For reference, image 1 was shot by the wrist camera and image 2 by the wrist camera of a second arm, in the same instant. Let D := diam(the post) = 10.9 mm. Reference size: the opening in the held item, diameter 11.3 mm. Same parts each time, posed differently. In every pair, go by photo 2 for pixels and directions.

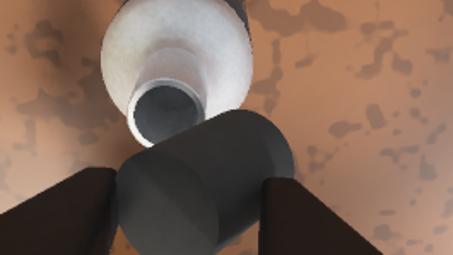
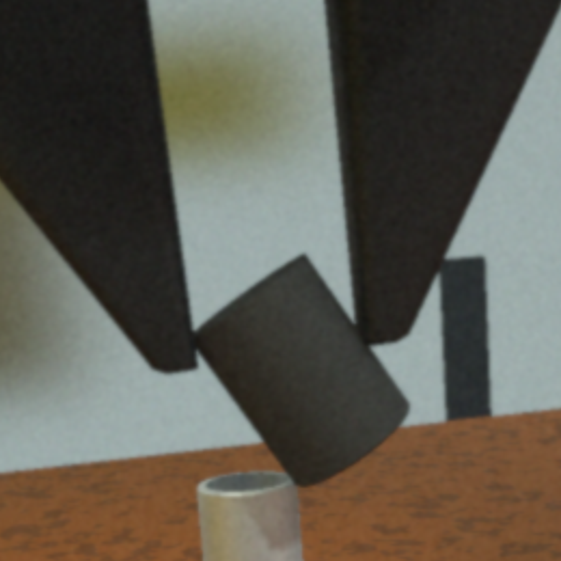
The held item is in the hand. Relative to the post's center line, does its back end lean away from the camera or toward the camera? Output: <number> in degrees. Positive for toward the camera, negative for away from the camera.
2.3

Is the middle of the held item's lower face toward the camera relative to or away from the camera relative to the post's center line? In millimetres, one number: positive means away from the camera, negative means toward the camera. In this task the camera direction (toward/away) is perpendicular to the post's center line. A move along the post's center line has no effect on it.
-3.3

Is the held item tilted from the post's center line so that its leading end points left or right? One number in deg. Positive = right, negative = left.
31.2

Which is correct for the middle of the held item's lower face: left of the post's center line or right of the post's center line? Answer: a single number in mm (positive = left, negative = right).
-11.6

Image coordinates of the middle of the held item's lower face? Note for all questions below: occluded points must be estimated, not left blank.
(353, 445)

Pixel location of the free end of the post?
(246, 482)

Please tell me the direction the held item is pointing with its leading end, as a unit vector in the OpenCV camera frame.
[0.58, 0.79, 0.19]

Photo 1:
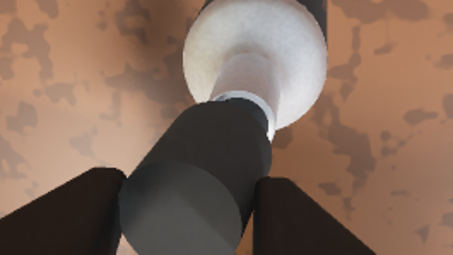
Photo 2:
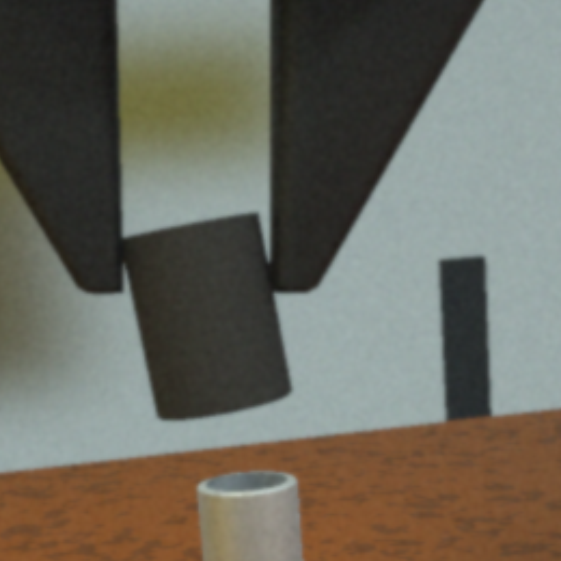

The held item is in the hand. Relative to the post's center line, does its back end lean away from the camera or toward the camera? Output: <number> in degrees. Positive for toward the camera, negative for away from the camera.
-1.7

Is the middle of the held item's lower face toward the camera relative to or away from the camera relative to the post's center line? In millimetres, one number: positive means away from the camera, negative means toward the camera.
-0.2

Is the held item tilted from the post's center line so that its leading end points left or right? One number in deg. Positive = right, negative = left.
6.6

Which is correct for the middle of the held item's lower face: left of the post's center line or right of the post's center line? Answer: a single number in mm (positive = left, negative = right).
1.6

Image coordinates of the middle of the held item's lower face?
(225, 405)

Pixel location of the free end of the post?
(246, 482)

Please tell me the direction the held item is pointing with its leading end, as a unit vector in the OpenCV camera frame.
[0.19, 0.97, 0.17]

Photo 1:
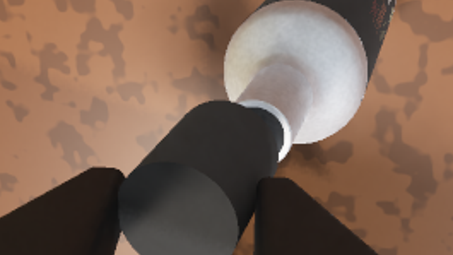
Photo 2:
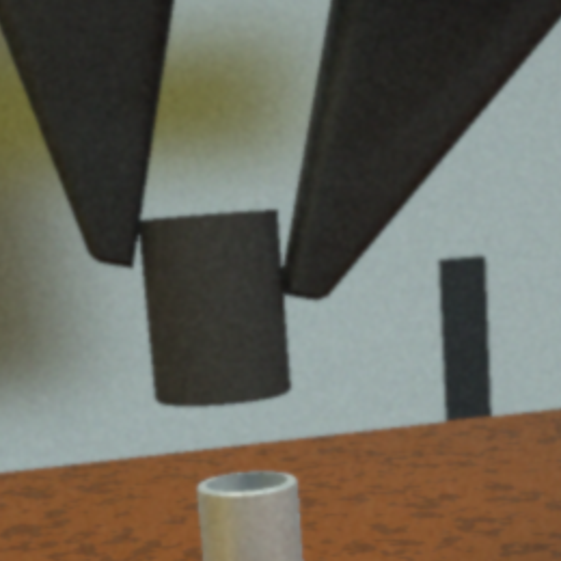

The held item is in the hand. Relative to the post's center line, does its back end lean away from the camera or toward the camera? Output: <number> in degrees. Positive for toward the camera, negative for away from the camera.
-0.6

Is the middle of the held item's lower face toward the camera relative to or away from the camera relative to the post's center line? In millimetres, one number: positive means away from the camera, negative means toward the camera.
1.4

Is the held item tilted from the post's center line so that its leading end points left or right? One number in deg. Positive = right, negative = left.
0.2

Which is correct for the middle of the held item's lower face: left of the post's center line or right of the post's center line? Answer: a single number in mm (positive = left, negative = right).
1.8

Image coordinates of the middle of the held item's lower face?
(223, 396)

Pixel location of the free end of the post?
(246, 482)

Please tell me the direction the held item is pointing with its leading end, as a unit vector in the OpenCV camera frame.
[0.08, 0.98, 0.19]

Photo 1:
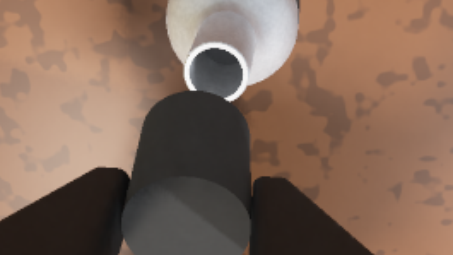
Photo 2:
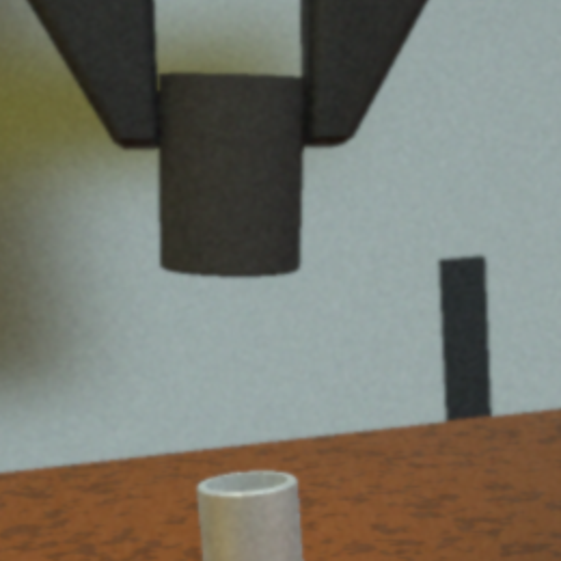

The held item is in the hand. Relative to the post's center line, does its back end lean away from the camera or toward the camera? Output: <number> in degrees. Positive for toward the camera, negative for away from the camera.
4.8

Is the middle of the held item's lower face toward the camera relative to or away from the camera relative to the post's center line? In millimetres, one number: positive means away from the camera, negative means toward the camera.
0.1

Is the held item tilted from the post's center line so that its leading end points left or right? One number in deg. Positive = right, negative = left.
-5.3

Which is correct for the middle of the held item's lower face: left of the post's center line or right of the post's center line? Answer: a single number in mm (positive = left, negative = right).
0.0

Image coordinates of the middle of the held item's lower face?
(229, 268)

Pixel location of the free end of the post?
(246, 482)

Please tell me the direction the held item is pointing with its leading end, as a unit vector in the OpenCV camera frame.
[-0.02, 0.96, 0.28]

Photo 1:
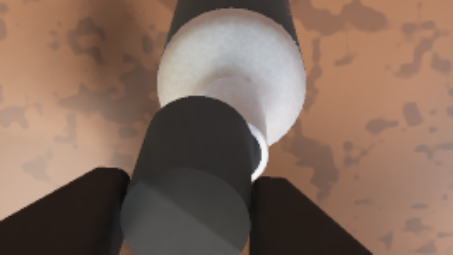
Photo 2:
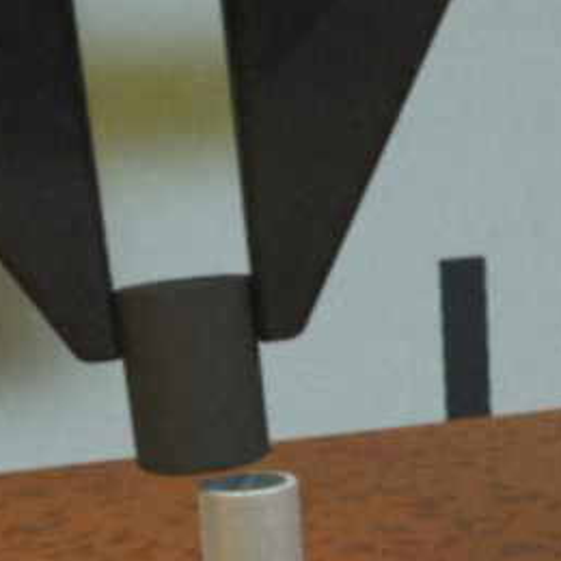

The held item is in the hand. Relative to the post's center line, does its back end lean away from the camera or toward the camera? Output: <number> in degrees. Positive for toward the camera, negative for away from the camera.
2.0

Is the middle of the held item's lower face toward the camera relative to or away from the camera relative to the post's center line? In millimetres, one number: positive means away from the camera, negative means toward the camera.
2.4

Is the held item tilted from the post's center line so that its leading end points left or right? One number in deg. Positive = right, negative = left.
2.0

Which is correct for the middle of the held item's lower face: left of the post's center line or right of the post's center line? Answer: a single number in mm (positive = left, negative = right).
4.4

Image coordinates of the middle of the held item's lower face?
(204, 458)

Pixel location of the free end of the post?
(246, 482)

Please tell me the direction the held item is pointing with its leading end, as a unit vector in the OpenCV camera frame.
[0.10, 0.97, 0.23]
